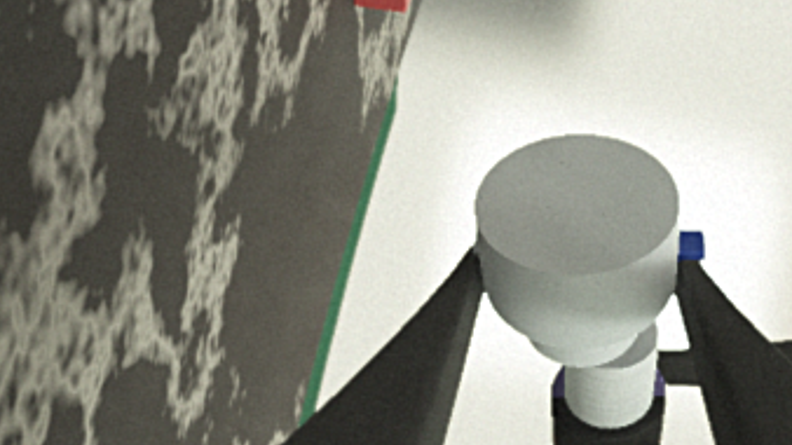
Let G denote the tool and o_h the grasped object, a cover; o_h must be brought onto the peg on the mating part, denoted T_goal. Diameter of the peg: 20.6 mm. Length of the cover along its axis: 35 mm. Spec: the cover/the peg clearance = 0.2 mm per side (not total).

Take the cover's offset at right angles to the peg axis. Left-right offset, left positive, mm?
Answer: 6.4 mm
